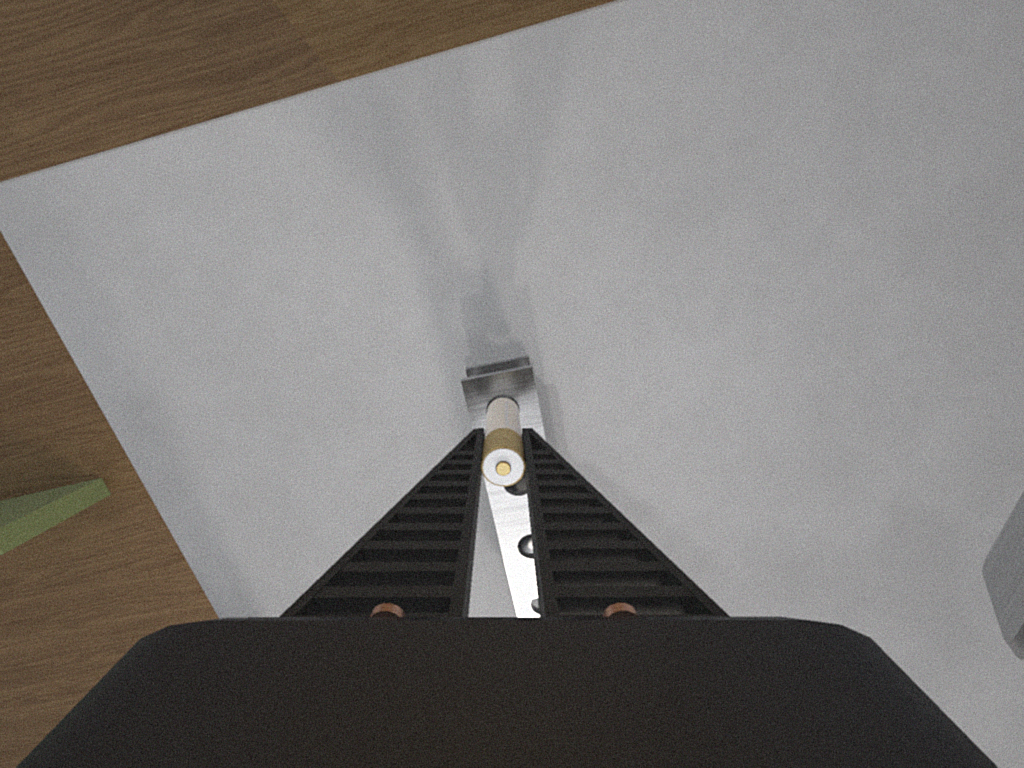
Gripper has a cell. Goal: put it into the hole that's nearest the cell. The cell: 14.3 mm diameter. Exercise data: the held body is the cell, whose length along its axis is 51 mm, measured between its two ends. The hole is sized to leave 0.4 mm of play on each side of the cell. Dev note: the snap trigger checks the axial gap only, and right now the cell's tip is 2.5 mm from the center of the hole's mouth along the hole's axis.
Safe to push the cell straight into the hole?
Yes. It's lined up and straight, so slide it straight in.
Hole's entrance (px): (502, 410)
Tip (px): (503, 412)
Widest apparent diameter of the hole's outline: 33 px
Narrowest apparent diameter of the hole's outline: 31 px
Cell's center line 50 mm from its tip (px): (503, 467)
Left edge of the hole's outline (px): (486, 410)
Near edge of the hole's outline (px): (502, 394)
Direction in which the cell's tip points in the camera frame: [0.00, -0.27, 0.96]
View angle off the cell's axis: 20.4°
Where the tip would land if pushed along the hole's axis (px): (503, 410)
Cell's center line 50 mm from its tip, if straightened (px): (503, 467)
